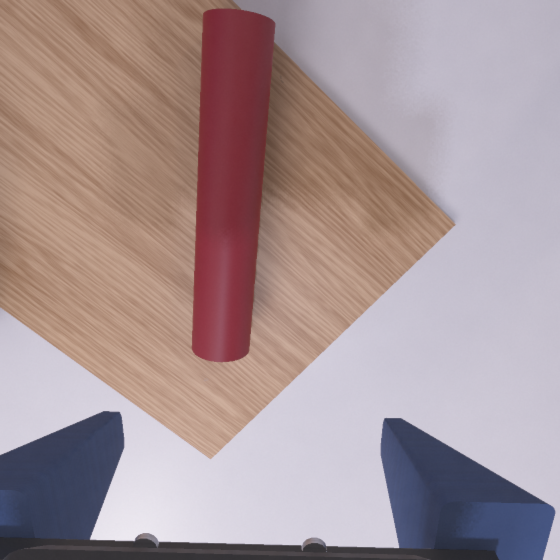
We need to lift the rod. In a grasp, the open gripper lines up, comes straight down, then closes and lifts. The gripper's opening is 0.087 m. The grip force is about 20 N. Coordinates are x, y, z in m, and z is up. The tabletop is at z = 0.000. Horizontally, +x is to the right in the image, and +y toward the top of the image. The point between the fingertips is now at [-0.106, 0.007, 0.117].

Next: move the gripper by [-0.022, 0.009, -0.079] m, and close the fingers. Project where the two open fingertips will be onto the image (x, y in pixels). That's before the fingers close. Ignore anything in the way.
[134, 314] and [305, 318]

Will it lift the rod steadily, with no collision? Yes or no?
No

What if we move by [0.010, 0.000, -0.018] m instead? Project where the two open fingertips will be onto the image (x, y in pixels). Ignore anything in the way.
[167, 399] and [399, 404]

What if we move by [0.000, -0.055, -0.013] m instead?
[150, 523] and [364, 528]

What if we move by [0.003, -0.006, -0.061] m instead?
[178, 358] and [360, 362]

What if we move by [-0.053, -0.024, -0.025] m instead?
[23, 438] and [234, 443]

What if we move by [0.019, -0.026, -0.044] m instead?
[206, 417] and [398, 421]

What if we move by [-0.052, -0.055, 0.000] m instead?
[4, 550] and [232, 556]

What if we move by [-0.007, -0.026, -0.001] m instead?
[112, 487] and [354, 493]
